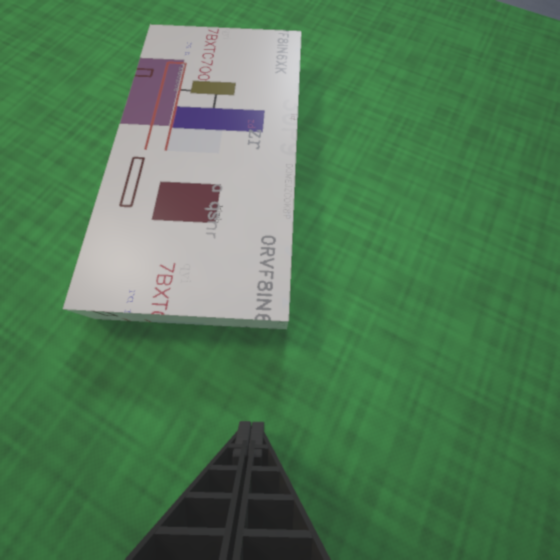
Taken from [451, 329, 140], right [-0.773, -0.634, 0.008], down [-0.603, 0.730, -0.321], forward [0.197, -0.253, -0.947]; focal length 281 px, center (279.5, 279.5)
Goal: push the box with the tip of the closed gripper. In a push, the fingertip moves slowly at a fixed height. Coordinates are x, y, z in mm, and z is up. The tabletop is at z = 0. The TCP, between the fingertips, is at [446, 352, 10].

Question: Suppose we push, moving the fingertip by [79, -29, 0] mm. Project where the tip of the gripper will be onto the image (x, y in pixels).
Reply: [170, 265]

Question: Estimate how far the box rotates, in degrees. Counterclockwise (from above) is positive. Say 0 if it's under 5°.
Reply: -8

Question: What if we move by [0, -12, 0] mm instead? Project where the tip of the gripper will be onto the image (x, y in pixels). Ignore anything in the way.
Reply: [270, 405]
